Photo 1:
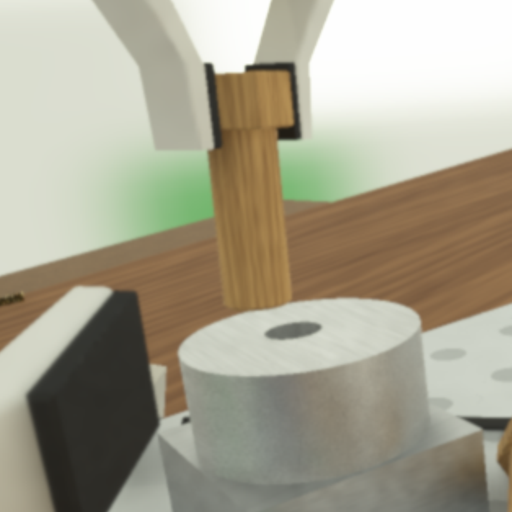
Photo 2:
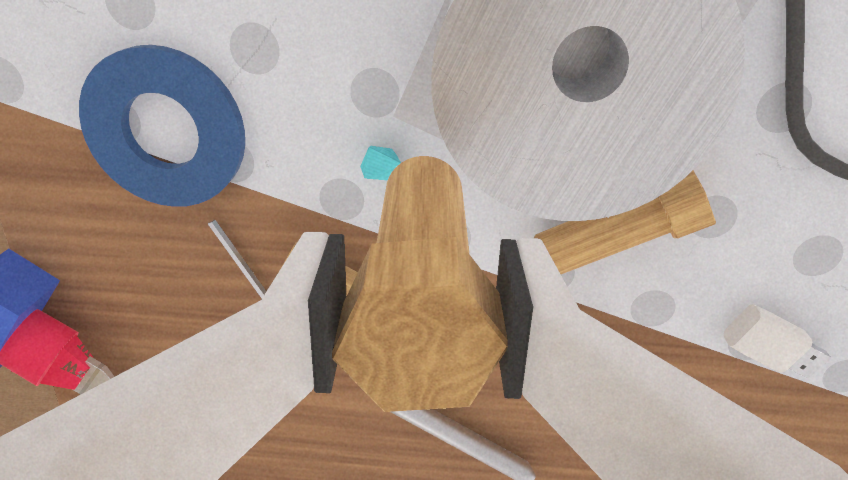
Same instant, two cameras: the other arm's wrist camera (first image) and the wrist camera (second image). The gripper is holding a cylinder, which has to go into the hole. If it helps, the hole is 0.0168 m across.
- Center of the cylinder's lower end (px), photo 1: (258,304)
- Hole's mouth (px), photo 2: (590,65)
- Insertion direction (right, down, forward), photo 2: [0.08, -0.47, 0.88]

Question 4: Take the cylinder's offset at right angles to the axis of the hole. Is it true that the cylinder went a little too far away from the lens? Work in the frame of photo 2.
Yes

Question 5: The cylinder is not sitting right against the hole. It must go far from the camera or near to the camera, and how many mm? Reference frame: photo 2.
Near to the camera, by 16 mm.

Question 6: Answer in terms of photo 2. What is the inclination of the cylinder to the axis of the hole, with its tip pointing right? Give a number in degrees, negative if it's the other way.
-4

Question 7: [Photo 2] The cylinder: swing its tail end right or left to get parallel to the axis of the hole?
Left
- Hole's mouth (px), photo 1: (293,330)
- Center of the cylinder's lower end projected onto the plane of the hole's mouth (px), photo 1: (270,381)
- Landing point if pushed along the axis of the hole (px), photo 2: (431,157)

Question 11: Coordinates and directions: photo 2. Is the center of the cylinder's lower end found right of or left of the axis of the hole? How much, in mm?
39 mm left

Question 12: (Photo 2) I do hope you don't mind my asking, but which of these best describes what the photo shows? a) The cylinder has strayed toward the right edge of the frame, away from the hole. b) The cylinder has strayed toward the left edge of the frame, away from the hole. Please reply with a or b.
b
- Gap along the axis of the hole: 20 mm
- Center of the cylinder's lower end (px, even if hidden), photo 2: (424,190)
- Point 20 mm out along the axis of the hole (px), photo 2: (606,87)
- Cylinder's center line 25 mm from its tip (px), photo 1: (248,204)
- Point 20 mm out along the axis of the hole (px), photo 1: (283,264)
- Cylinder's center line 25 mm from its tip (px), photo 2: (422,244)

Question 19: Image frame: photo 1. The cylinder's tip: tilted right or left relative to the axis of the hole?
Left

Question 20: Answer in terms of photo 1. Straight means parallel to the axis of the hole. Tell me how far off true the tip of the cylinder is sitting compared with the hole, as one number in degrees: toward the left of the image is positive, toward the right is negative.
3°
